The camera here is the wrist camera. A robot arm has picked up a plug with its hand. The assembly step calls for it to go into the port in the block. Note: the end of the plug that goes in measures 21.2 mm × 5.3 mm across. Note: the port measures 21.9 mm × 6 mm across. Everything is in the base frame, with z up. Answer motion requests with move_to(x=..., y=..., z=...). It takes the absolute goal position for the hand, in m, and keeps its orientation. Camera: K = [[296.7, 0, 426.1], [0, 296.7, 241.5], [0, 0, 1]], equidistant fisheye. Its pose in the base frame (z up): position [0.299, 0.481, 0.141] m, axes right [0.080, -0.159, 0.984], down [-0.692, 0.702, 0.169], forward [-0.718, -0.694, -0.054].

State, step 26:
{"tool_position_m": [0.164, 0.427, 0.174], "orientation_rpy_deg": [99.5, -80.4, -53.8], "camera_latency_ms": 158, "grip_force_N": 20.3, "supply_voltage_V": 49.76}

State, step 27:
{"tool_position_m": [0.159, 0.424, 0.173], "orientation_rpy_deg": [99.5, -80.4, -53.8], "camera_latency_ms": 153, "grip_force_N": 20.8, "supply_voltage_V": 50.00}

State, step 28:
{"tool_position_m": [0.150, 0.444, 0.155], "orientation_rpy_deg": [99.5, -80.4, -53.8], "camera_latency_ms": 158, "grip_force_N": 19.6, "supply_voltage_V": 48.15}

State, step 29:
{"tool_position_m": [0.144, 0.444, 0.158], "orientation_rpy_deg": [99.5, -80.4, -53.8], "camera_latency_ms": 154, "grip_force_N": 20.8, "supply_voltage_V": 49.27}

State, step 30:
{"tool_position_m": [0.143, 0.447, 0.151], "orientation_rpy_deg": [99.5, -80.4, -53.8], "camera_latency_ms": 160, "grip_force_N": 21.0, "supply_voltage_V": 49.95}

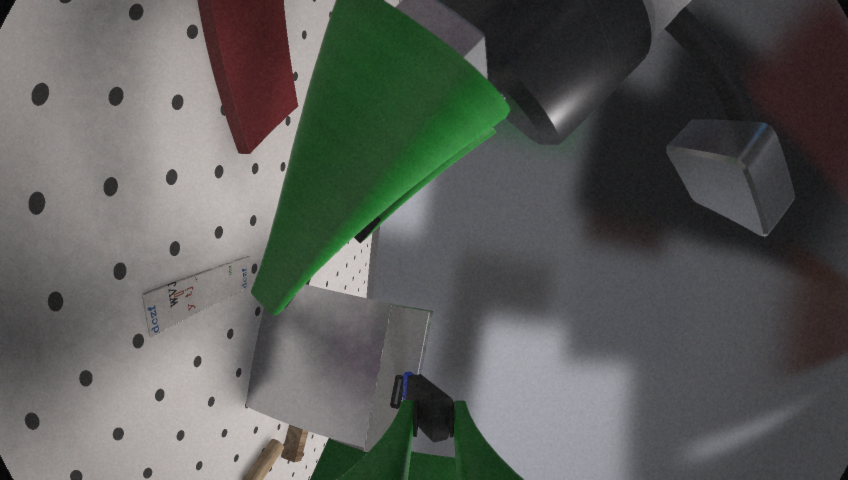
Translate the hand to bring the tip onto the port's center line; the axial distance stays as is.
move_to(x=0.141, y=0.452, z=0.146)
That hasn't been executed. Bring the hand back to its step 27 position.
move_to(x=0.159, y=0.424, z=0.173)
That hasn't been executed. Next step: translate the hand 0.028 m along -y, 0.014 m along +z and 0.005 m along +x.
move_to(x=0.148, y=0.419, z=0.165)
